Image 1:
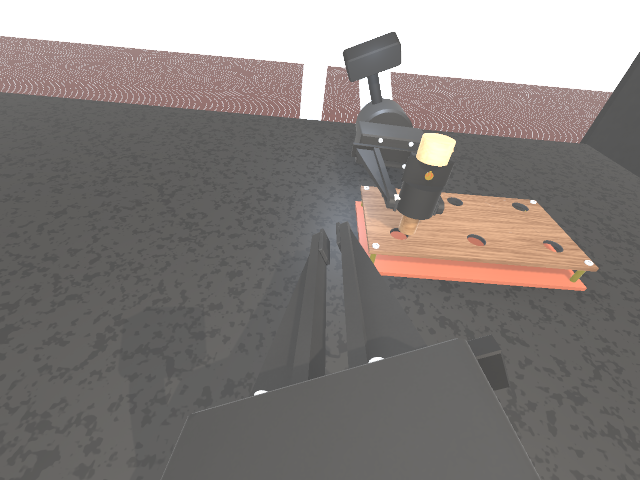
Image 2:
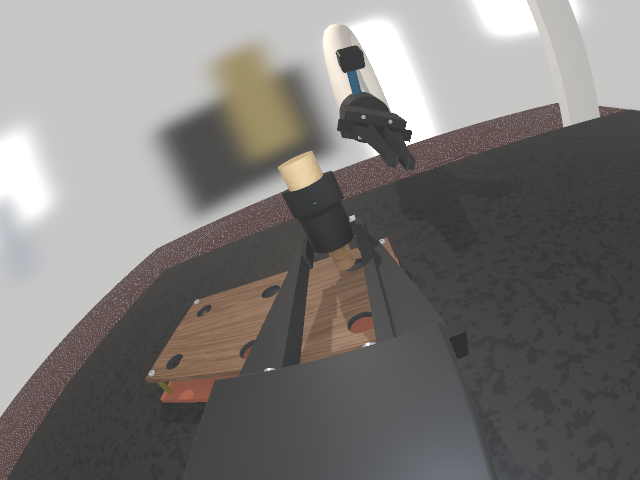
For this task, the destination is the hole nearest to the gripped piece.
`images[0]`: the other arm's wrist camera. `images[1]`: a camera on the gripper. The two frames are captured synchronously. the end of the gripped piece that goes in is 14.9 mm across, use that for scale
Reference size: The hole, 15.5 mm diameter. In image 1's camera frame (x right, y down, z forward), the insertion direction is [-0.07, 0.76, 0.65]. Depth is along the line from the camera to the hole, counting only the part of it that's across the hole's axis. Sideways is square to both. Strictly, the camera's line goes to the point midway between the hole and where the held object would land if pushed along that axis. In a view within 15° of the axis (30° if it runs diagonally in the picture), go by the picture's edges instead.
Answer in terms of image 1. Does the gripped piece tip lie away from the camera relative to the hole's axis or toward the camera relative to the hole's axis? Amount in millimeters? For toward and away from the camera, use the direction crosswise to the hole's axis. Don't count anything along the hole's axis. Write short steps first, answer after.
Image 1: leading end at (406, 230), hole at (399, 233)
Image 2: leading end at (345, 264), hole at (355, 264)
Let g be the gap along the axis, d the offset away from image 1's camera, and s the offset to the right in image 1
s ≈ 5.2 mm
In image 1 it looks 4.7 mm out along the axis: 0.81 g + 0.59 d - 0.01 s = 4.7
In image 2 it looks 2.6 mm out along the axis: 0.87 g - 0.43 d + 0.23 s = 2.6
Solving: g = 3.3 mm, d = 3.5 mm
So: 3.5 mm away

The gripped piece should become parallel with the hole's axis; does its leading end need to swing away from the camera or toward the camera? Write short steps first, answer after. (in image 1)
Leading end at (406, 230)
50 mm back along its center line: (425, 178)
If it were straight, that would be at (423, 179)
The difference has a component of 1.8 px away from the camera
At about 0.59 px/mm, that's 1.8 / 0.59 = 3.1 mm
Its back end leans asin(3.1 / 50) = 4° that way, so its leading end points toward the camera
So: away

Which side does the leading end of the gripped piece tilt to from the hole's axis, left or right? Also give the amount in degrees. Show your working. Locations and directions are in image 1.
Leading end at (406, 230)
50 mm back along its center line: (425, 178)
If it were straight, that would be at (423, 179)
The difference has a component of 1.0 px right
At about 1.34 px/mm, that's 1.0 / 1.34 = 0.7 mm
Its back end leans asin(0.7 / 50) = 1° that way, so its leading end points left
So: 1 deg left

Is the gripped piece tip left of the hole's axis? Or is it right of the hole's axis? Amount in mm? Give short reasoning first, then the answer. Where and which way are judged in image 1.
Leading end at (406, 230), hole at (399, 233)
Gap along the axis ≈ 3.3 mm
Pushed straight in, it lands at (405, 233)
Its miss has a component of 6.1 px right
Scale that way ≈ 1.17 px/mm
Offset = 6.1 / 1.17 = 5.2 mm
So: 5.2 mm right
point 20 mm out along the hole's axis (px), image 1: (405, 215)
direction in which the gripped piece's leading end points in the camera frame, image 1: [-0.11, 0.79, 0.61]
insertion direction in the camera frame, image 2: [0.38, 0.85, 0.37]
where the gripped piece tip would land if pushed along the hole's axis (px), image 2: (347, 268)

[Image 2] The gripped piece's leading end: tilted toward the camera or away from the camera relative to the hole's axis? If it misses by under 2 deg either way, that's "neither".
away

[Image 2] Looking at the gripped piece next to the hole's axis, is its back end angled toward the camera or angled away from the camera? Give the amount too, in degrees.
3 deg toward

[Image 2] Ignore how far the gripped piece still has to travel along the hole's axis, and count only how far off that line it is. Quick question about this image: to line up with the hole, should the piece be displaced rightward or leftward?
It should be displaced rightward.

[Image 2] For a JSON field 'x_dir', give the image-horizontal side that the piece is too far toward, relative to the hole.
left

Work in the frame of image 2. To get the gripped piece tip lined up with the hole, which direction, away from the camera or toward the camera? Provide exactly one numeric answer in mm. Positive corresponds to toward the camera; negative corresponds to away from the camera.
-0.6
